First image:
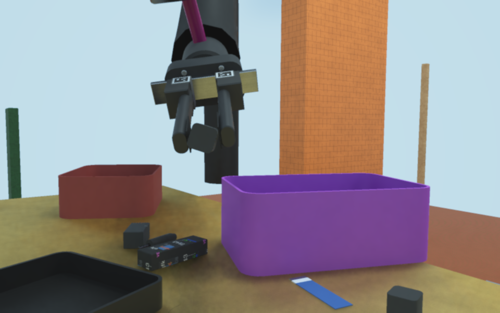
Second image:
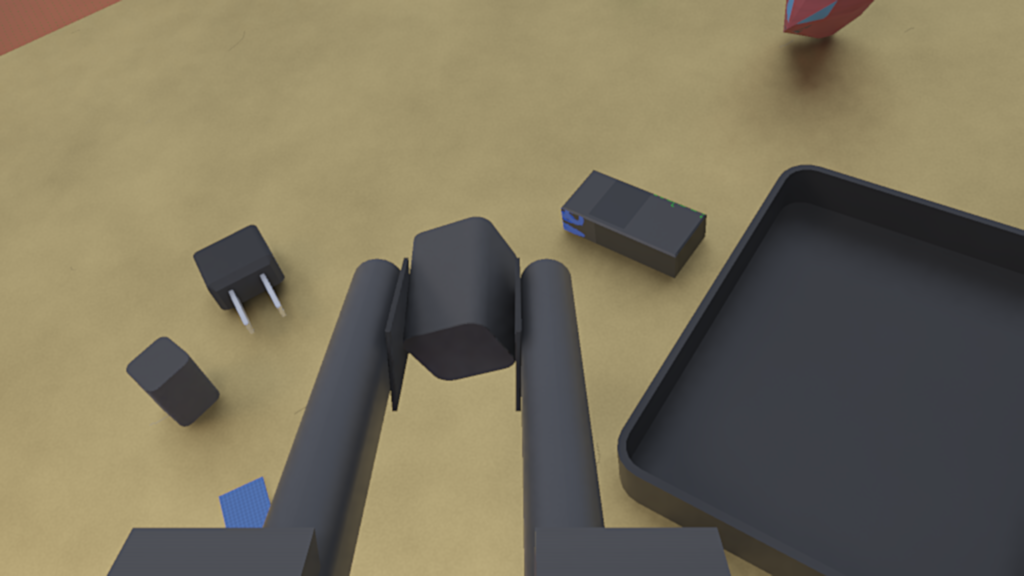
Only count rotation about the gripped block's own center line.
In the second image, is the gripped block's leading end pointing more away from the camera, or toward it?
Away
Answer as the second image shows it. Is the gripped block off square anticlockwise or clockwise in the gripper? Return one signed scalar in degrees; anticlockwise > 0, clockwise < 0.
+26
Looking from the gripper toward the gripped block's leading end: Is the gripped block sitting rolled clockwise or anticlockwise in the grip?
Anticlockwise
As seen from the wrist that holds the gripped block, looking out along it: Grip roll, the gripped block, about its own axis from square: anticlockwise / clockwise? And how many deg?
26 degrees anticlockwise
